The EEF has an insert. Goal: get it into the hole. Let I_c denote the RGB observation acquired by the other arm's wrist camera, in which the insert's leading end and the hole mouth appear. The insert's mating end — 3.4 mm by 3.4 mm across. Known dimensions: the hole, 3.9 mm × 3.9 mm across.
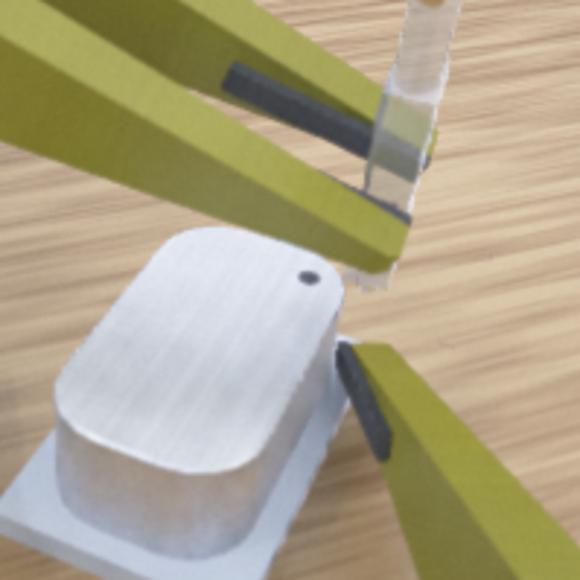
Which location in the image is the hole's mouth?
(309,277)
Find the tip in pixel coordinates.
(366,285)
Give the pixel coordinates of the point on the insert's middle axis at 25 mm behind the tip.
(391,180)
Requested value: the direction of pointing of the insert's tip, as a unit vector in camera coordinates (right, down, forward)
[0.04, 0.58, 0.81]
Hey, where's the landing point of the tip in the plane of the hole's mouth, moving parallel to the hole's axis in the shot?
(365,291)
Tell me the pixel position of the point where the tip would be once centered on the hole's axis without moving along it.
(310,271)
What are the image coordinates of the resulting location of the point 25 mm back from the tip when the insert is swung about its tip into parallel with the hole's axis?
(396,153)
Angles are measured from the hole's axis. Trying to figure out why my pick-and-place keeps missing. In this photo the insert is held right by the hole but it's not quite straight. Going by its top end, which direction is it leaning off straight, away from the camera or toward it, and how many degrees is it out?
Toward the camera, 15°
